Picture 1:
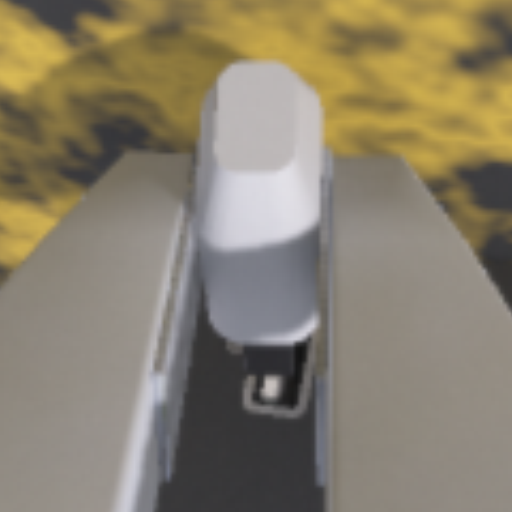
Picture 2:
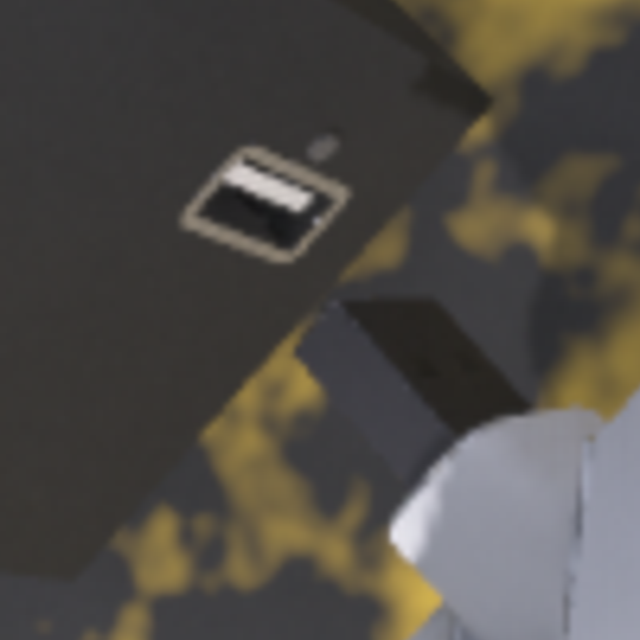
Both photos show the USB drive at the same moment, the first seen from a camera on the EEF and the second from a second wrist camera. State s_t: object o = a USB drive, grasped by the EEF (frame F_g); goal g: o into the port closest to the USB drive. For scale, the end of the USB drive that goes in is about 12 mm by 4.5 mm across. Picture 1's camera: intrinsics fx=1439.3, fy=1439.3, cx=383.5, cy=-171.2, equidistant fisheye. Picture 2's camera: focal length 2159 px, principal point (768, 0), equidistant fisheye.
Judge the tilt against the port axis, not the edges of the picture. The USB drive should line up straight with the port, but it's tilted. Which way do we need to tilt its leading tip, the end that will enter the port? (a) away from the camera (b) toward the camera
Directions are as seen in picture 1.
a
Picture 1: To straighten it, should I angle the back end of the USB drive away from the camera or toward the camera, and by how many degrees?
Toward the camera, 4 degrees
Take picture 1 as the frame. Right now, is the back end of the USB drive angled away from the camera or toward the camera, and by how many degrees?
Away from the camera, 4 degrees
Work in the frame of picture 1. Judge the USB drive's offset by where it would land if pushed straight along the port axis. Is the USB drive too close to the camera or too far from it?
Too close
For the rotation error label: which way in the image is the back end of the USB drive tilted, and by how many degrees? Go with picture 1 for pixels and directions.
Right, 5°
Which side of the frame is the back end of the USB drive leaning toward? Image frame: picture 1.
Right
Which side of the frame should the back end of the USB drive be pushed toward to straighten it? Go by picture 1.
Left
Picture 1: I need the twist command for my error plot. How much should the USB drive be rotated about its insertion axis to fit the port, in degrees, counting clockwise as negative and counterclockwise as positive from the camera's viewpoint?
-10°
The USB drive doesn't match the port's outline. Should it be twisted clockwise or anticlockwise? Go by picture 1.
clockwise
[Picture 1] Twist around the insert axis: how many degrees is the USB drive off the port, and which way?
10°, counterclockwise
